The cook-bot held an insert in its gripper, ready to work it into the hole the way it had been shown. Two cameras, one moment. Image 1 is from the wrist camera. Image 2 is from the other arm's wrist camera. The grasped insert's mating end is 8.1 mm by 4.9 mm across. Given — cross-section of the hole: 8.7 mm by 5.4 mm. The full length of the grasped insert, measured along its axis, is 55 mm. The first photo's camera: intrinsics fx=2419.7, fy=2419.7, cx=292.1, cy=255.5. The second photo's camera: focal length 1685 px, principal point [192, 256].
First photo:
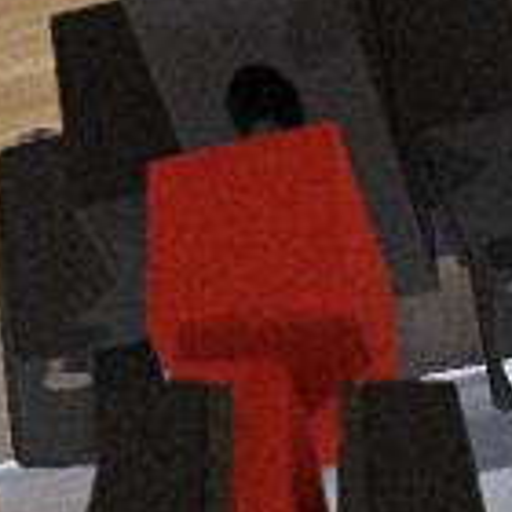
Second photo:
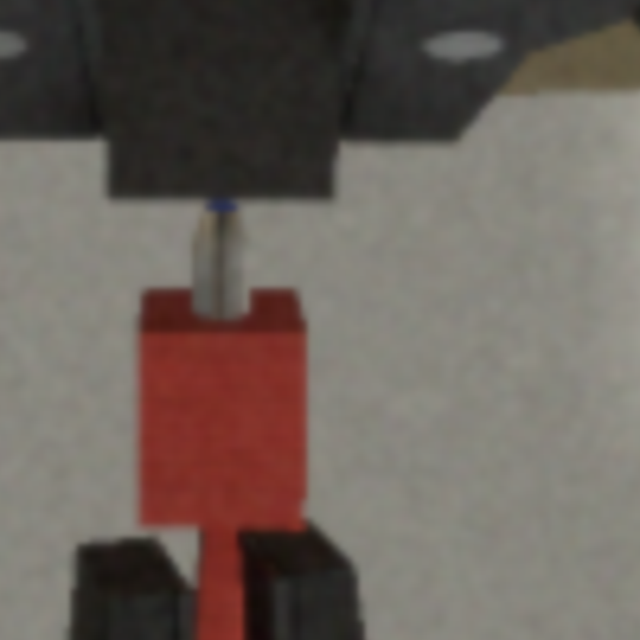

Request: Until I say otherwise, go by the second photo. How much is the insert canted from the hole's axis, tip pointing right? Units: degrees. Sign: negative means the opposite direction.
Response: 0

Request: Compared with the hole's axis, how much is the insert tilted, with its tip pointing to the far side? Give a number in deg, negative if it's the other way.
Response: 0

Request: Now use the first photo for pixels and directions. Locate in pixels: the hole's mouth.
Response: [266, 109]

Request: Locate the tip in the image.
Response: [269, 145]

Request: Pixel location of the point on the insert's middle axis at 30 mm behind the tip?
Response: [281, 451]

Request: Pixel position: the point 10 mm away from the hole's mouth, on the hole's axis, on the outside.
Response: [269, 199]

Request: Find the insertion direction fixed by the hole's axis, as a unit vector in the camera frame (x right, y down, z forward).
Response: [-0.03, -0.70, 0.71]

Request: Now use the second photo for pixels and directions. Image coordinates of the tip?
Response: [221, 206]

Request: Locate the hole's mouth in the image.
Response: [224, 156]

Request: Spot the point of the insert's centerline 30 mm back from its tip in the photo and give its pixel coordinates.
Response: [219, 553]

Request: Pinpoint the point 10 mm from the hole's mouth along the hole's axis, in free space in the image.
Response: [223, 276]

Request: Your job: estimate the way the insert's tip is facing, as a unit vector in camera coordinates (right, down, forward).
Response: [0.00, -0.98, -0.19]

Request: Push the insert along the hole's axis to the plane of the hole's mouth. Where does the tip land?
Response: [222, 156]

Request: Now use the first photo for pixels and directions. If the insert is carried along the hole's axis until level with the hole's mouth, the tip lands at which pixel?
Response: [268, 108]
